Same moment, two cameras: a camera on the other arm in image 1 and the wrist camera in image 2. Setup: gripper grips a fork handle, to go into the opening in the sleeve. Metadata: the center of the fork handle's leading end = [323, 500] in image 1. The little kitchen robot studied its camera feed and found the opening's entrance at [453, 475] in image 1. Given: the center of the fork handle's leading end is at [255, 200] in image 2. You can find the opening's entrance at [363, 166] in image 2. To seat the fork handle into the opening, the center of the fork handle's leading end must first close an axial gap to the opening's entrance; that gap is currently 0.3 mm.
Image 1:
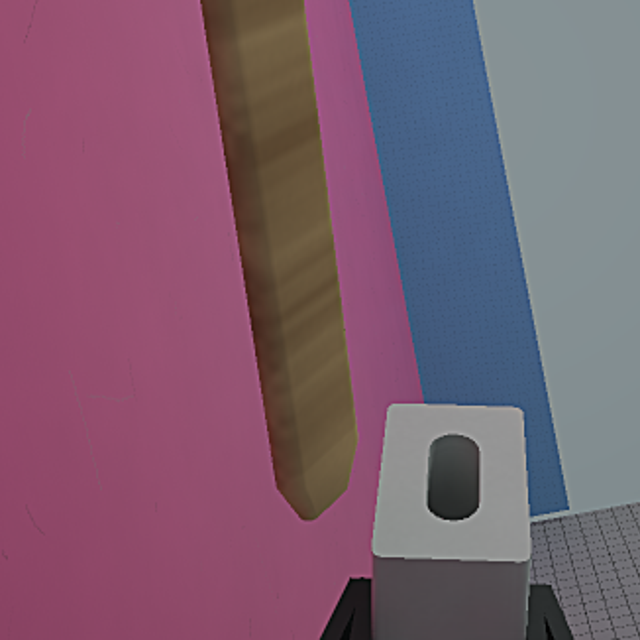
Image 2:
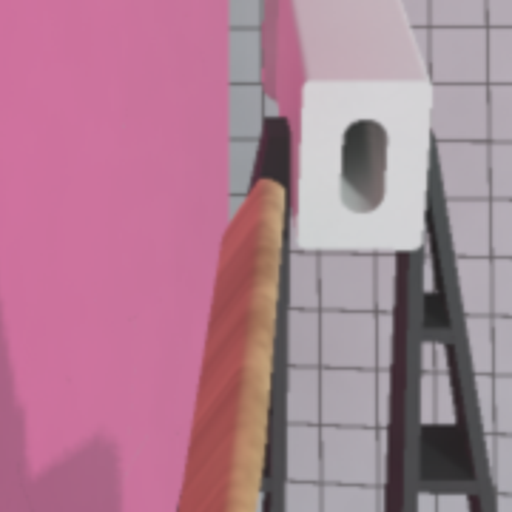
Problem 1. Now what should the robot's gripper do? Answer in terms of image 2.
Tilt the fork handle's rear end 5° right and 5° away from the camera, pivoting on its leading end. Roll it 32° counterclockwise, as seen from its rear end. Move the fork handle 0.0112 m right and 0.0018 m towards the camera. Then guide it straight in.
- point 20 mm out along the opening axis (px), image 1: [459, 275]
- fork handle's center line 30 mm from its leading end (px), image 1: [277, 166]
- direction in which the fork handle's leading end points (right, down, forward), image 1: [0.08, 0.94, 0.33]
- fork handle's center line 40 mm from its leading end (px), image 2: [228, 423]
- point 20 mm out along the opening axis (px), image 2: [389, 273]
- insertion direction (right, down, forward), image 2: [0.02, -0.33, 0.94]
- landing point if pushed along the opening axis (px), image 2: [255, 199]
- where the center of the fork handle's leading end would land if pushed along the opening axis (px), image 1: [324, 503]
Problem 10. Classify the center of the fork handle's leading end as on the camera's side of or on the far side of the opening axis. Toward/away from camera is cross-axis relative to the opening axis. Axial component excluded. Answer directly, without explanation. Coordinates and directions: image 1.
camera's side
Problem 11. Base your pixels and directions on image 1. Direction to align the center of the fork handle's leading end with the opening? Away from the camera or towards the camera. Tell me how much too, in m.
away, 0.0030 m
